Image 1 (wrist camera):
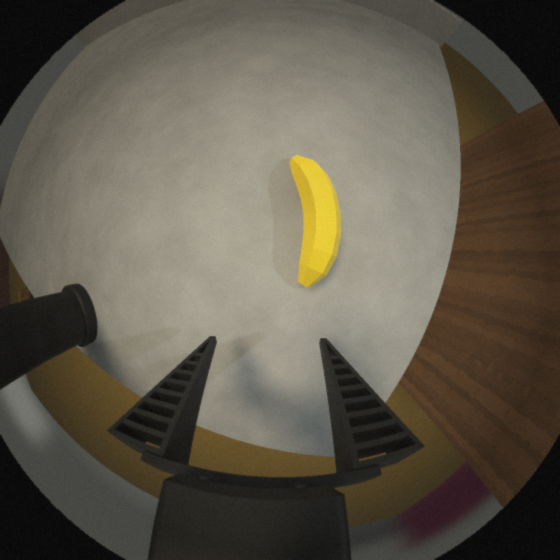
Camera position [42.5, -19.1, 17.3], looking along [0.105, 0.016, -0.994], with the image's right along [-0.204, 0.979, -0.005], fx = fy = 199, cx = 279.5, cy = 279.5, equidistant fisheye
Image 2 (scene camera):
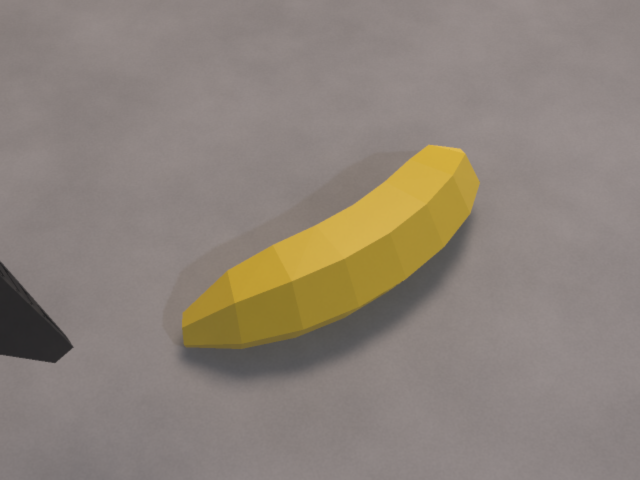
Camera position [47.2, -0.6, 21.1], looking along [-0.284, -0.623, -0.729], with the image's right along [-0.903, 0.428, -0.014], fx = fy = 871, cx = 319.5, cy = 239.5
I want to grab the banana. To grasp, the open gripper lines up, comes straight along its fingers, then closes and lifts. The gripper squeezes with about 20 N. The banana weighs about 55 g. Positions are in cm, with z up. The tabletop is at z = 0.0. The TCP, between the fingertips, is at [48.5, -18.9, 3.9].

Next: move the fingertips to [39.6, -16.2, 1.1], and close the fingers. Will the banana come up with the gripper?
Yes.
